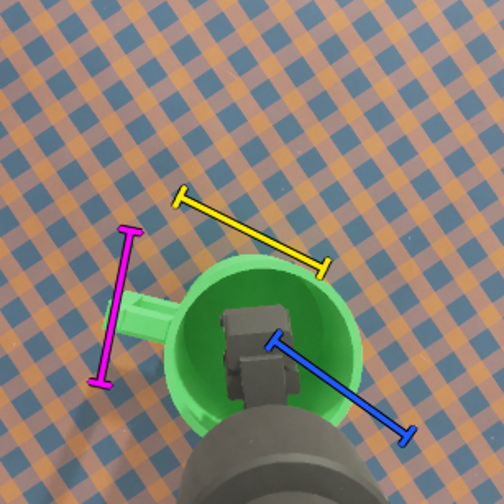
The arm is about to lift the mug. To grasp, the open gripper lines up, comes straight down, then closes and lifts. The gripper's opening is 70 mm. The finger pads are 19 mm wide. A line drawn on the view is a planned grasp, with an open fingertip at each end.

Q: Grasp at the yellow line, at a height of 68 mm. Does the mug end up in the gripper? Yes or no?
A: No
